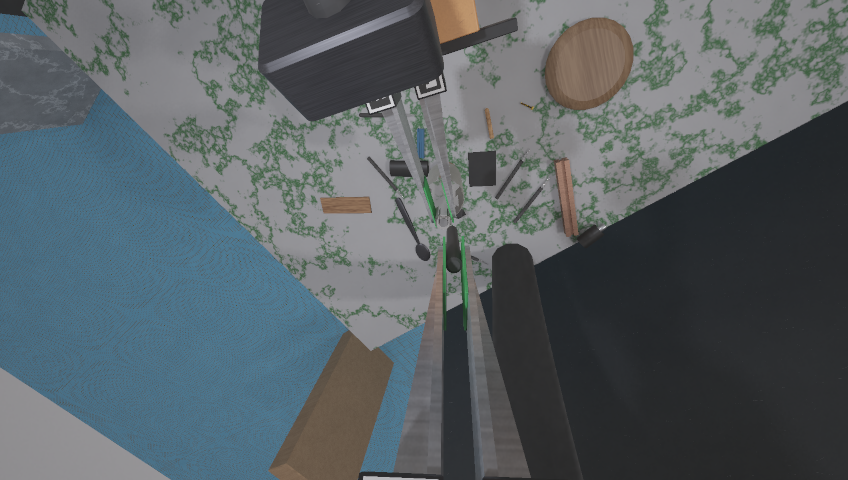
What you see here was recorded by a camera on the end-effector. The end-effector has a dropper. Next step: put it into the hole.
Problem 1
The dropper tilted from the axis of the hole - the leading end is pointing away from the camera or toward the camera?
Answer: away
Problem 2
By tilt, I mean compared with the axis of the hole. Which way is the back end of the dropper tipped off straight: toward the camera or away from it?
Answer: The back end is tipped toward the camera.
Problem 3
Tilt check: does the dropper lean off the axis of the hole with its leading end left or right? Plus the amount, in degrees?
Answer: 0 deg
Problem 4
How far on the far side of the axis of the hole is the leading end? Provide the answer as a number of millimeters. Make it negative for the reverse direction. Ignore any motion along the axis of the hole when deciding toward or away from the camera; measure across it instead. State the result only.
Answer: 1
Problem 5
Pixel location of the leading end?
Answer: (451, 225)
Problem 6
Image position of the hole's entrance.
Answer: (443, 222)
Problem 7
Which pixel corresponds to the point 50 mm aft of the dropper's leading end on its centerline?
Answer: (452, 239)
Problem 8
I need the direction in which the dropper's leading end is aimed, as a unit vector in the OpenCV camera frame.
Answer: [0.07, -0.21, 0.98]
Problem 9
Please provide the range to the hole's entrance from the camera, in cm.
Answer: 22.8 cm
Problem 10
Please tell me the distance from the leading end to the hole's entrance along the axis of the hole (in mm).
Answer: 2 mm
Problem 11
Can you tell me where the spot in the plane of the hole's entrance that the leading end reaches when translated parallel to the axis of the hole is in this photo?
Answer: (451, 223)
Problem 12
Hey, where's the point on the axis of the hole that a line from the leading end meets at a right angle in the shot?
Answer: (443, 223)
